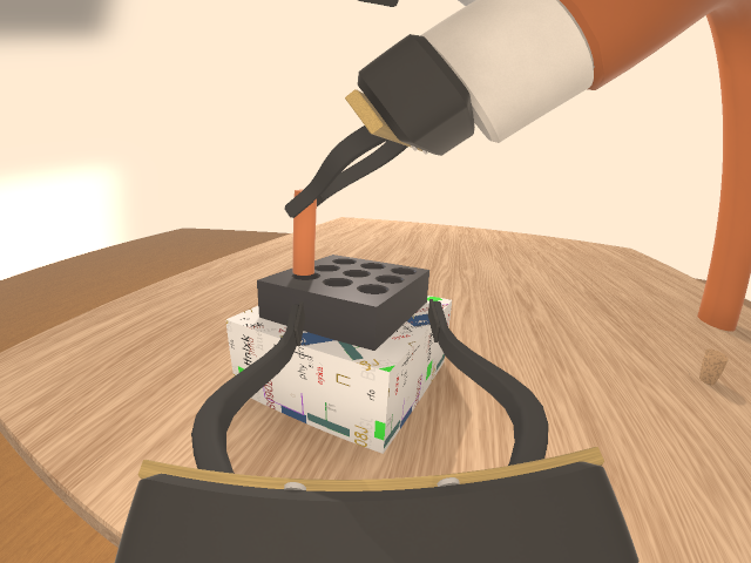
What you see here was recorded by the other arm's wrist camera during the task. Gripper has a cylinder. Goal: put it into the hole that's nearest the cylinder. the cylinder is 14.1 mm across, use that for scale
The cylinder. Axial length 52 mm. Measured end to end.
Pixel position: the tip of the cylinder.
(303, 272)
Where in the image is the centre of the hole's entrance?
(306, 275)
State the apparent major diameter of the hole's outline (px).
26 px
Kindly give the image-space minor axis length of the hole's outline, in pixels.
7 px
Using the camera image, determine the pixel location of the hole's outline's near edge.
(306, 279)
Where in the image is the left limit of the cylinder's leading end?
(292, 272)
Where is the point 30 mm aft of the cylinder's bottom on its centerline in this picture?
(304, 226)
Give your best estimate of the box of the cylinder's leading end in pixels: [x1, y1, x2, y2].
[292, 268, 314, 275]
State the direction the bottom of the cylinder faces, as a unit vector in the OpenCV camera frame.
[-0.08, 0.94, 0.33]
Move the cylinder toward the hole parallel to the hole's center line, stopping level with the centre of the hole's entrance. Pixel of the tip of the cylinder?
(303, 276)
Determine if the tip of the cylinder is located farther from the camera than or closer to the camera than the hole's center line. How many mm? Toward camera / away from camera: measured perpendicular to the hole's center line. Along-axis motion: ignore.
Unclear from this view: probably between 6.0 mm closer and 6.0 mm farther. I'd look again from closer, or from another side.
